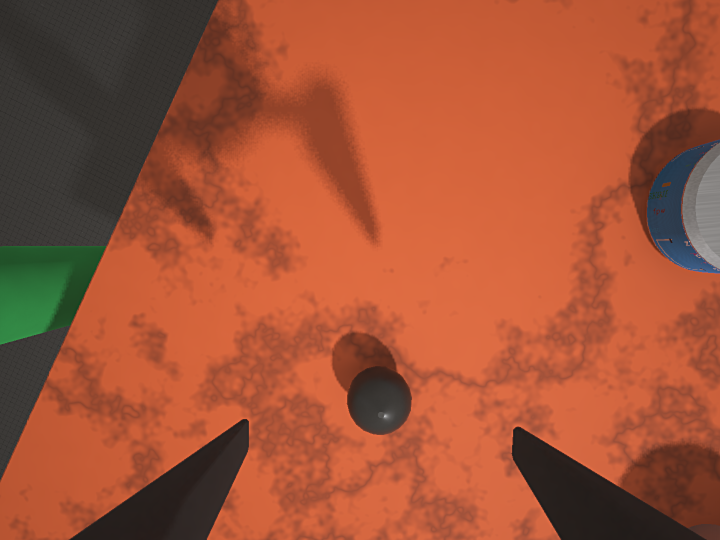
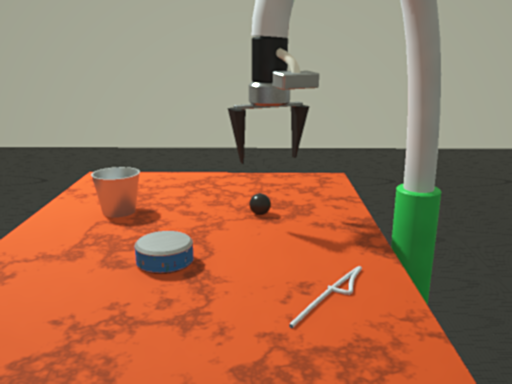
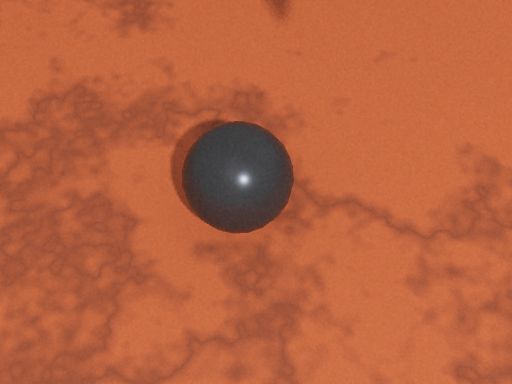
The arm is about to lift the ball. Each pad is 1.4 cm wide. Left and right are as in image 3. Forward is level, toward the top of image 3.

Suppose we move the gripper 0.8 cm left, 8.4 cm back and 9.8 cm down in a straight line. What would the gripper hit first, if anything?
Nothing
